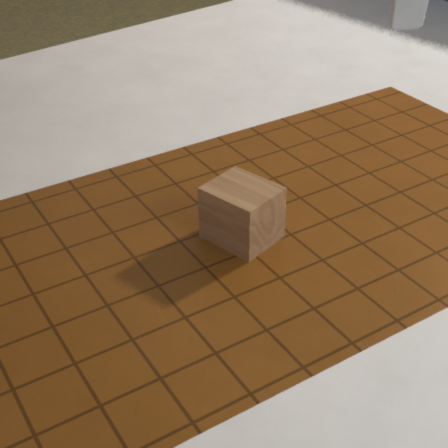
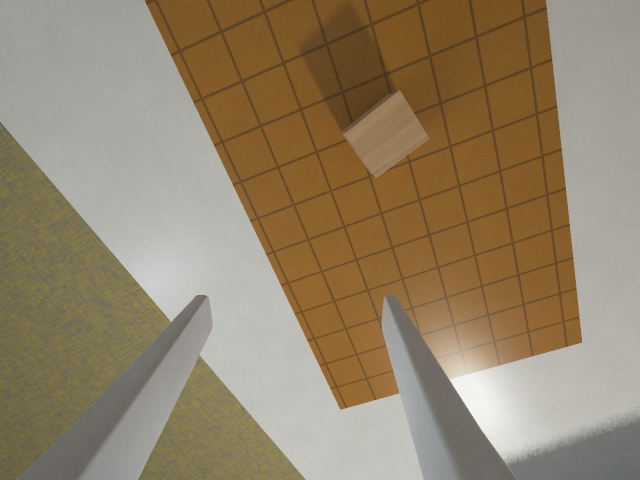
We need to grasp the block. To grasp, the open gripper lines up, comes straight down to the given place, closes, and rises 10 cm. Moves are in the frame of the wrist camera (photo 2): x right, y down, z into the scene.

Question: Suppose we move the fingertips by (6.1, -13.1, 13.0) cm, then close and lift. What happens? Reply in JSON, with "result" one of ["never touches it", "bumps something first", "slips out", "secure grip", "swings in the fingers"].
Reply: {"result": "slips out"}

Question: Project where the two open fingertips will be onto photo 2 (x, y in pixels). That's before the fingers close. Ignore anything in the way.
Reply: (339, 117) and (425, 117)
